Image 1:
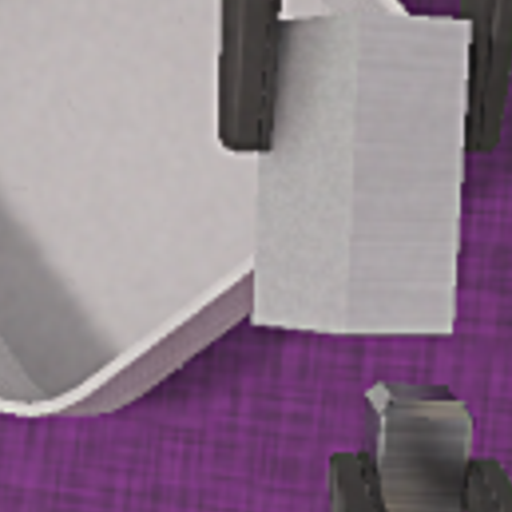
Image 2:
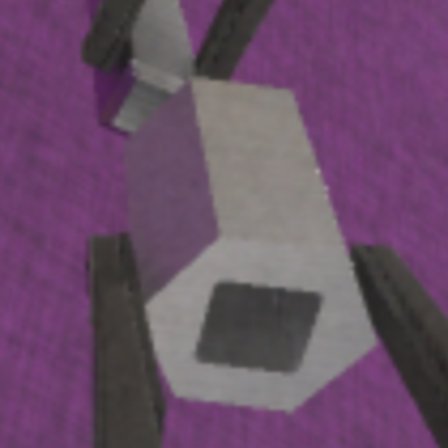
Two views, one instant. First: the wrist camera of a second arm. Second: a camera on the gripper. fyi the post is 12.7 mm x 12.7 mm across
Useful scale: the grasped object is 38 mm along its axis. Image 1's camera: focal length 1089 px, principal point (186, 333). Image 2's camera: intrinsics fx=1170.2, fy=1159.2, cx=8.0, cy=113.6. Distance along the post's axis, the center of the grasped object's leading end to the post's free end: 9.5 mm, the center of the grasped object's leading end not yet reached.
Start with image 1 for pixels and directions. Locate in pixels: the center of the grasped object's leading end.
(354, 323)

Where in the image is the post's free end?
(419, 391)

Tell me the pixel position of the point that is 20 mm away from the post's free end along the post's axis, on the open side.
(431, 247)

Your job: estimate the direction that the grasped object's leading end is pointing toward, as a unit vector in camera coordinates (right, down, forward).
[-0.03, 0.99, 0.13]

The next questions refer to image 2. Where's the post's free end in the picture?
(150, 112)

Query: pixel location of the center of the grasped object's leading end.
(221, 156)

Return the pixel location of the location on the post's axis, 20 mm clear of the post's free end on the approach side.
(161, 176)

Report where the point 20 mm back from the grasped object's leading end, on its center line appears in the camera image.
(237, 236)

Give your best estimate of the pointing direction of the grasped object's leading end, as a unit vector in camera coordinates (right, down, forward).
[0.04, -0.51, 0.86]

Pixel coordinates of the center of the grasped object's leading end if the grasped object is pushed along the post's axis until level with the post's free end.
(212, 126)

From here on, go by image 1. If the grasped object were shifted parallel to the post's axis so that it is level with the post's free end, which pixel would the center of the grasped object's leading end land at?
(349, 392)

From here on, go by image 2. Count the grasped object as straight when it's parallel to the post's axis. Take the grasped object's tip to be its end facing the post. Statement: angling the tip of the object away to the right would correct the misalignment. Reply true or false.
false

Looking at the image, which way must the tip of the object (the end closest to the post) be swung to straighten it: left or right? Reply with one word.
left

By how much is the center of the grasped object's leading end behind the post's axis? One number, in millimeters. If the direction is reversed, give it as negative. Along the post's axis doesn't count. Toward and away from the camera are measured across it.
4.8

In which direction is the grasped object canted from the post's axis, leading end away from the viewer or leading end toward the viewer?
toward

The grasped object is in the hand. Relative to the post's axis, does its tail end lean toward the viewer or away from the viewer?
away

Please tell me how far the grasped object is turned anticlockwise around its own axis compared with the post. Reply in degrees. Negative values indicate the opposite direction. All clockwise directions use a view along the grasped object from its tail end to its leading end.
16.5

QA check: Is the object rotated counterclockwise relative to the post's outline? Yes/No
Yes

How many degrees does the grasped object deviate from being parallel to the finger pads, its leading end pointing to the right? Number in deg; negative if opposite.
2.3
